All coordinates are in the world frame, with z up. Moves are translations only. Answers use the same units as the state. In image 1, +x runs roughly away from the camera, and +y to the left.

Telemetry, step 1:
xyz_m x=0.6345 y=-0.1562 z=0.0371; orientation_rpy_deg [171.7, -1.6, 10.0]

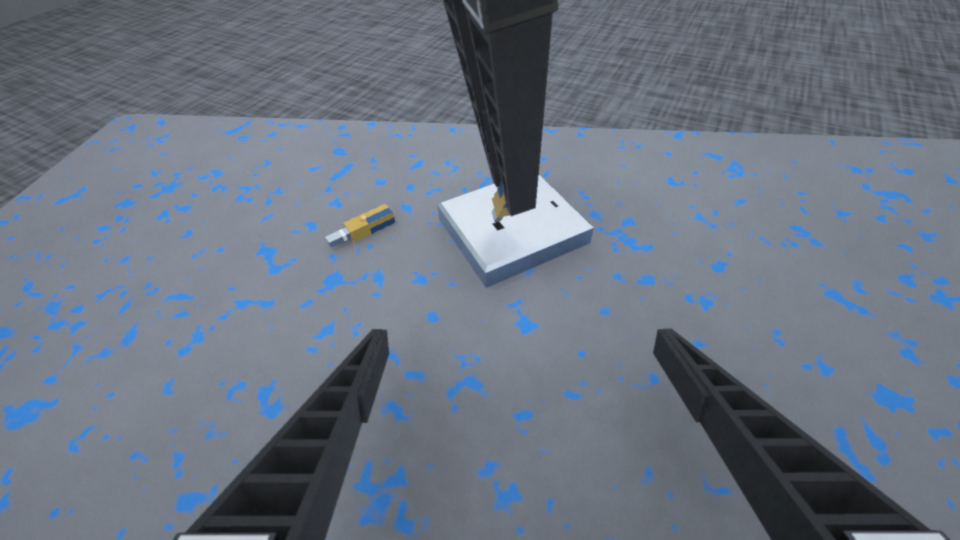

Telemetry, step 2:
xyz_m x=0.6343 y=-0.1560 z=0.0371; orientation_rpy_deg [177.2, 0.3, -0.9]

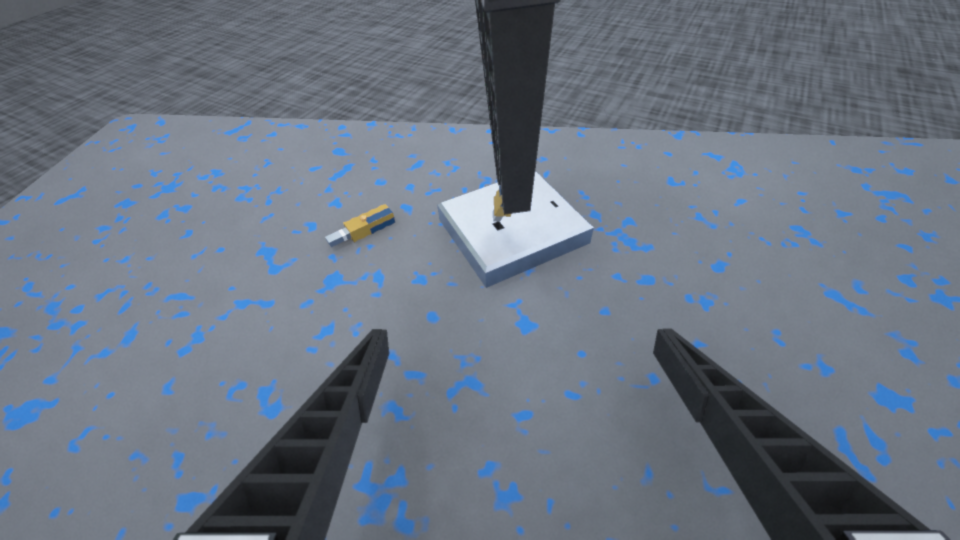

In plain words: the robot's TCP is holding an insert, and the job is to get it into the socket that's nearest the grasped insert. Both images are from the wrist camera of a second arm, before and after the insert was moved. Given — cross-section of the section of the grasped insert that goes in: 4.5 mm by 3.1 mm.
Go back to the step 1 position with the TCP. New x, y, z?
x=0.6345 y=-0.1562 z=0.0371
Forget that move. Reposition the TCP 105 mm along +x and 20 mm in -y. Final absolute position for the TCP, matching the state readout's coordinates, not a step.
x=0.7393 y=-0.1760 z=0.0371
